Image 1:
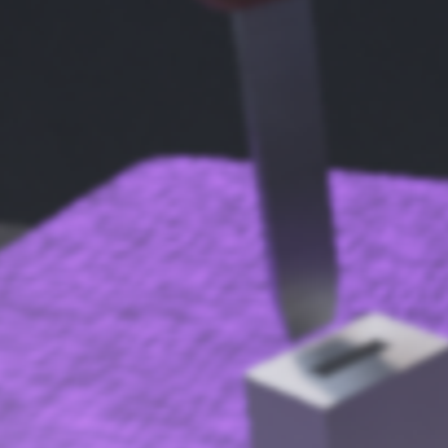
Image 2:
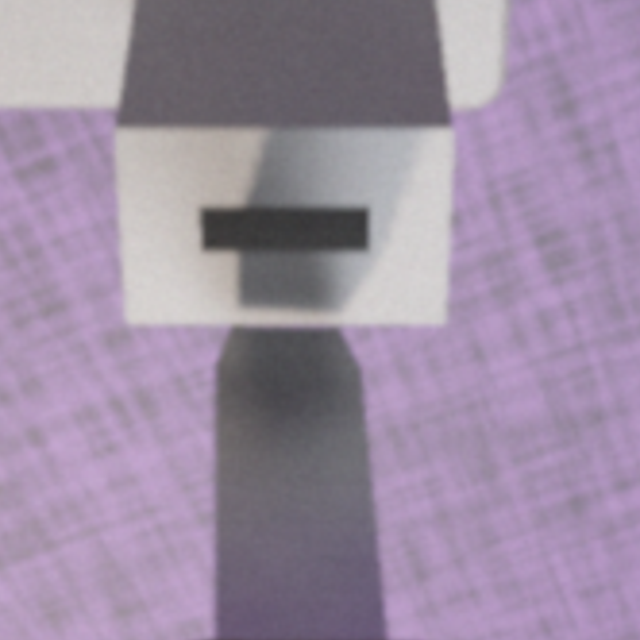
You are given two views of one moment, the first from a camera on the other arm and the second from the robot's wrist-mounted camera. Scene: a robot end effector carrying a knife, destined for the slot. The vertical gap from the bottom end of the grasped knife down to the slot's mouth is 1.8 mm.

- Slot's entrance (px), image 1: [350, 357]
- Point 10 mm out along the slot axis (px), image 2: [284, 283]
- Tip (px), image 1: [311, 332]
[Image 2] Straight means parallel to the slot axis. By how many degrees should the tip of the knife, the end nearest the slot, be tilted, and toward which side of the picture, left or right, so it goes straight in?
1.7° to the right
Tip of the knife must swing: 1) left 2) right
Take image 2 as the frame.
2
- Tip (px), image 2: [285, 330]
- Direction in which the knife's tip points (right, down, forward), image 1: [0.05, 0.85, 0.52]
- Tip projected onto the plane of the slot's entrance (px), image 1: [312, 342]
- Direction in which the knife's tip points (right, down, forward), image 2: [-0.04, -0.69, 0.73]
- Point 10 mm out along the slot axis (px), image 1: [346, 297]
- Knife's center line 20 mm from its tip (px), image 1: [296, 210]
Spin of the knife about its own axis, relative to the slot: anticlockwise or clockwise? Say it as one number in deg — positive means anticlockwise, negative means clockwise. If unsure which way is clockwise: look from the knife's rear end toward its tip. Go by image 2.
-1.4
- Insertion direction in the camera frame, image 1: [0.02, 0.86, 0.51]
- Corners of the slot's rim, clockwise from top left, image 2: [198, 206], [371, 206], [370, 252], [200, 252]
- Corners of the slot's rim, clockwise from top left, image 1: [306, 370], [374, 338], [394, 345], [325, 378]
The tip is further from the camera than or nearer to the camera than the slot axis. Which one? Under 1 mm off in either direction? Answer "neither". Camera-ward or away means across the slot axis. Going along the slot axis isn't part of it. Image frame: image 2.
Further
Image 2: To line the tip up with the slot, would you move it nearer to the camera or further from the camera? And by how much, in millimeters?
8.6 mm nearer
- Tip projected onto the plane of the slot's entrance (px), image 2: [285, 320]
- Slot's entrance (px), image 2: [285, 229]
